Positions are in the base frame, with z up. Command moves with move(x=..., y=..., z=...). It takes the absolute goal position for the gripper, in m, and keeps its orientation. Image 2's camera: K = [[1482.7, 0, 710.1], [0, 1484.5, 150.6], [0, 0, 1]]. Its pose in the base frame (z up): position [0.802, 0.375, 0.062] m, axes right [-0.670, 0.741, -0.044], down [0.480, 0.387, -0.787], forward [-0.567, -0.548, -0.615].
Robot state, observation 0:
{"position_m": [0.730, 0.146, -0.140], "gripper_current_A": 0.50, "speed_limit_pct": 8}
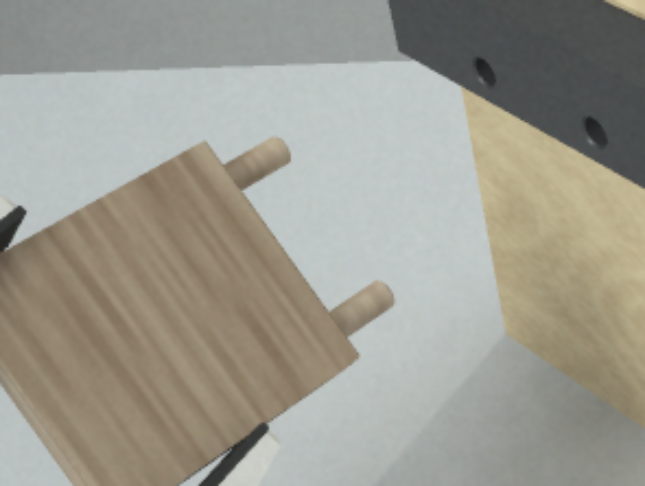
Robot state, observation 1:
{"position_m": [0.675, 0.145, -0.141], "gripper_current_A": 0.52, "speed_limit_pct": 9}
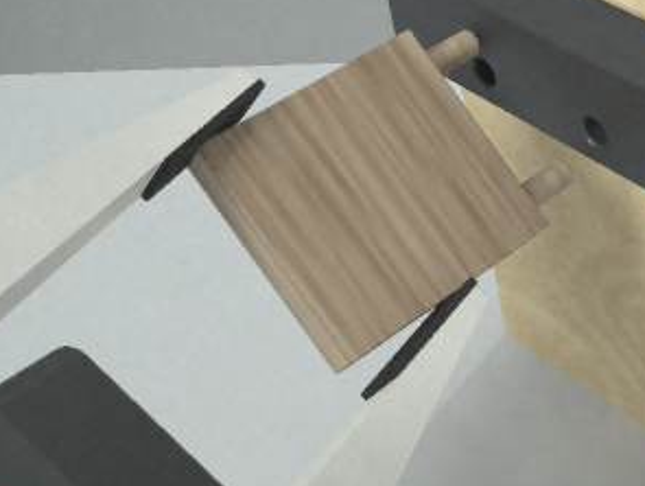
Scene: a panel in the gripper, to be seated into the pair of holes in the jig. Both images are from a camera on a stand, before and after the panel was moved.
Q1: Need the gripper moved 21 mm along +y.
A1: move(x=0.675, y=0.166, z=-0.141)

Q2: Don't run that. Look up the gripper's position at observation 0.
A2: [0.730, 0.146, -0.140]

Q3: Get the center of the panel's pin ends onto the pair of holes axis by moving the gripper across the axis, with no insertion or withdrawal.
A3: move(x=0.675, y=0.151, z=-0.138)
